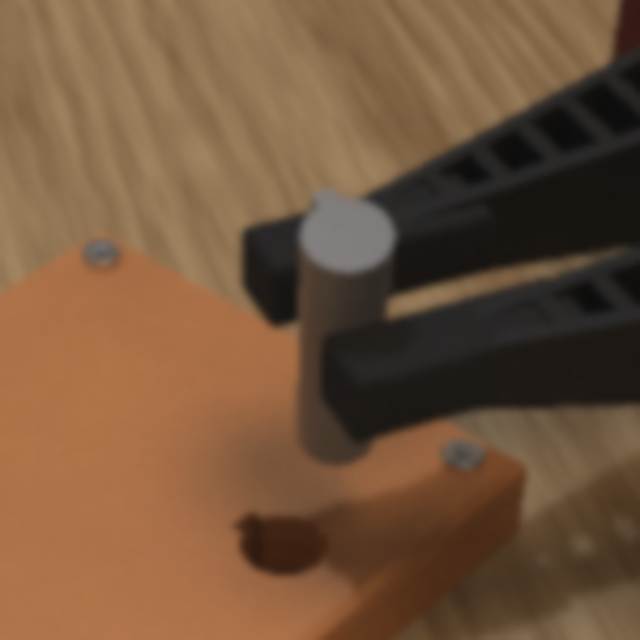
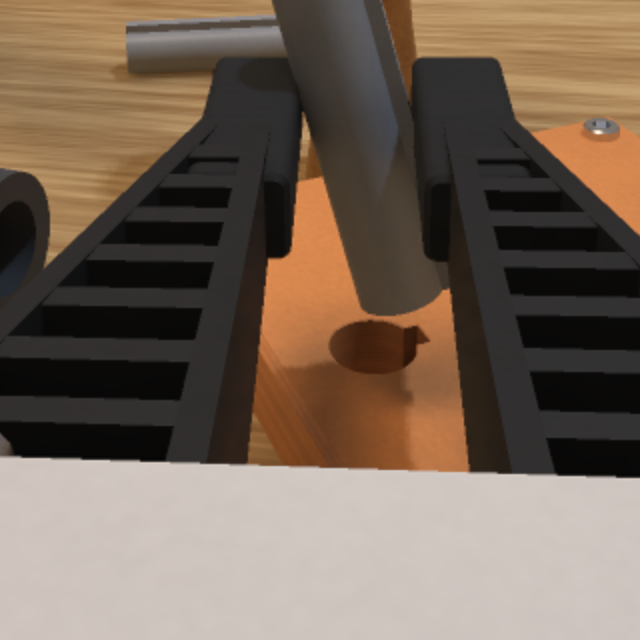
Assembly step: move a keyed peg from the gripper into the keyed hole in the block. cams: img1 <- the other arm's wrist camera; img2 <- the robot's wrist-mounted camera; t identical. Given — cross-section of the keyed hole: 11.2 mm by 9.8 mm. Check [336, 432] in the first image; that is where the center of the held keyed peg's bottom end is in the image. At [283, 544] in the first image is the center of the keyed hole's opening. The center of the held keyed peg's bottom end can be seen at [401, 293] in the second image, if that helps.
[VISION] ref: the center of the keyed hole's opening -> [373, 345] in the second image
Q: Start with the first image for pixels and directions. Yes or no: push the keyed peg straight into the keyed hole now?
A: No. Tilt the keyed peg's tail end 16.5° farther from the camera, pivoting on its lower end. Twist it 24.7° counterclockwise, as seen from its tail end. Move the keyed peg 5 mm left and 6 mm closer to the camera. Then push it straight in.
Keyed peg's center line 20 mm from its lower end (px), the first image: [342, 324]
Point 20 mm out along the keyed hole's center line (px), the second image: [373, 187]
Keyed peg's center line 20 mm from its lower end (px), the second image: [350, 113]
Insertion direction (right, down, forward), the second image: [0.04, 0.93, 0.38]
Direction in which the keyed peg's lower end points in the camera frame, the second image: [0.28, 0.93, 0.22]
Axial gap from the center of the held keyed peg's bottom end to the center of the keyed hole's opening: 12 mm
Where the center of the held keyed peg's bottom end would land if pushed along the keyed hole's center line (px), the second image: [399, 388]
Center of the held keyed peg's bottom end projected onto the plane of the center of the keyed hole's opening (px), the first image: [332, 511]
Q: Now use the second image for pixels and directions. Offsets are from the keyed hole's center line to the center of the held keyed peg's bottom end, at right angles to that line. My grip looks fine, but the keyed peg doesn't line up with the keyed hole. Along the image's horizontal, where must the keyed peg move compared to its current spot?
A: To the left of it.
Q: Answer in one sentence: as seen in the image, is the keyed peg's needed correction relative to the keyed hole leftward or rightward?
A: Its needed correction is leftward.
